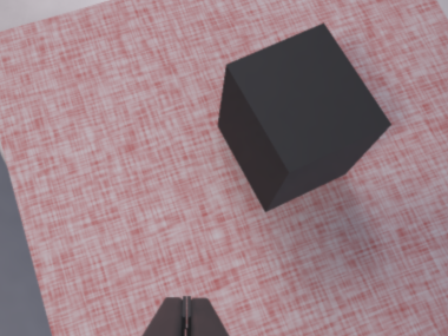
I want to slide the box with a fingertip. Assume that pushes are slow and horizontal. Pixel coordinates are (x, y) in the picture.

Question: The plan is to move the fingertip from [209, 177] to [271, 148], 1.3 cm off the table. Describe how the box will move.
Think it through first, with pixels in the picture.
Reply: In the picture, it goes mostly right.
The center of mass is at [292, 125]. Projected to the push's height, it's at [283, 142].
The push's line passes through the center of mass.
Pushing right, through the center of mass, slides it with almost no turn.
Answer: It slides along with almost no turn.
